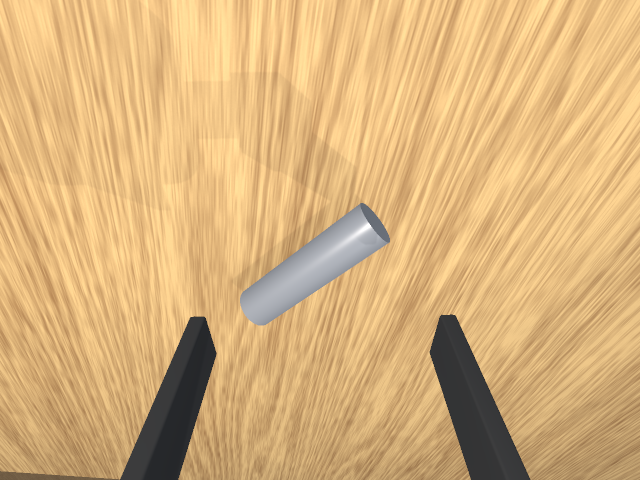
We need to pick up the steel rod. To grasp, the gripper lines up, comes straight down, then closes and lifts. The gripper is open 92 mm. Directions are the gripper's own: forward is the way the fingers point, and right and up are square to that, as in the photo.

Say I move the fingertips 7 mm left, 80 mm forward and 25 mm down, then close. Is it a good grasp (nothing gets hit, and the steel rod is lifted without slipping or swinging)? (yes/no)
yes

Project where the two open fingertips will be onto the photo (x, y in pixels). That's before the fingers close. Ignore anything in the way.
(241, 261) and (380, 260)

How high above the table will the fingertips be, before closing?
8 mm
